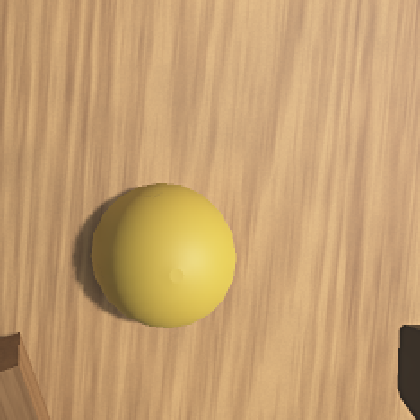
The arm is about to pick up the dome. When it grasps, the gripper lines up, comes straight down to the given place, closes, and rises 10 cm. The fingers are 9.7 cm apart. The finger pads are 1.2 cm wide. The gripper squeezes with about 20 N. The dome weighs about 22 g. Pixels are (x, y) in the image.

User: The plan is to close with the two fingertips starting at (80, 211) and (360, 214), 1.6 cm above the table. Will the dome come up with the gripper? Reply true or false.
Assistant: false
